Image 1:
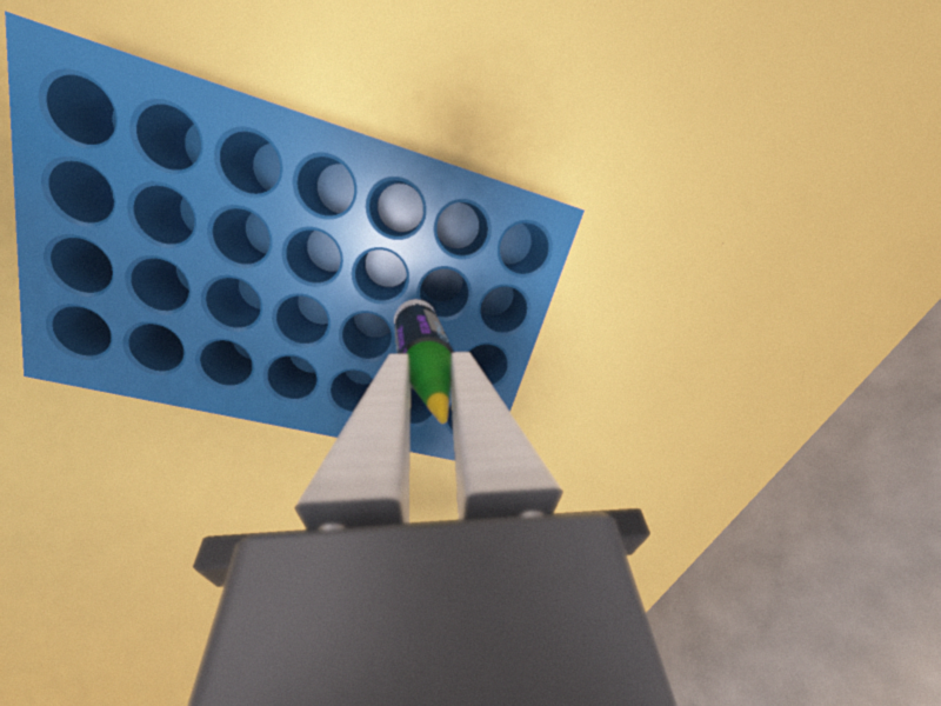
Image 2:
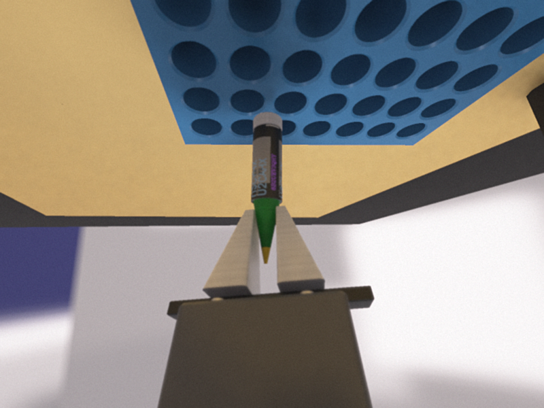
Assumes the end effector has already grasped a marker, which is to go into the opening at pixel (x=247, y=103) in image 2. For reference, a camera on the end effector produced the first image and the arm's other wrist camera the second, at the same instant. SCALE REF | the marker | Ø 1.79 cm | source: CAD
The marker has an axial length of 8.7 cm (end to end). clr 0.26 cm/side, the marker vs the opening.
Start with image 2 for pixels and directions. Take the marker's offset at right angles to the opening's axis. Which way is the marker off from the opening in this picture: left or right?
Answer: right

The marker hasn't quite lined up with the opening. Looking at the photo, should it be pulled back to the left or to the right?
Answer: It should be pulled back to the left.

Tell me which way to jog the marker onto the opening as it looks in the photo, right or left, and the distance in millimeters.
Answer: Left, 12.2 millimeters

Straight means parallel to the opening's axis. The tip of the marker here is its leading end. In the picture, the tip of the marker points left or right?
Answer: right

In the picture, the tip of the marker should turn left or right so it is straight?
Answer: left

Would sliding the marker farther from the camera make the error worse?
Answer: No
